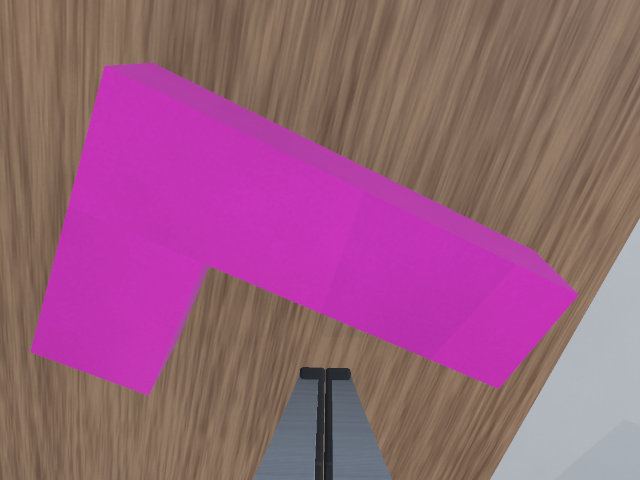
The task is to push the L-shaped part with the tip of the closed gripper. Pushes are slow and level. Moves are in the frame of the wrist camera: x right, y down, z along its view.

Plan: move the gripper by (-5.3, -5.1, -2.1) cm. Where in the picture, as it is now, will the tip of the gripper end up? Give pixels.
(100, 187)

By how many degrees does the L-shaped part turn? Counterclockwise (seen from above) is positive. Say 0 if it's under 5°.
-32
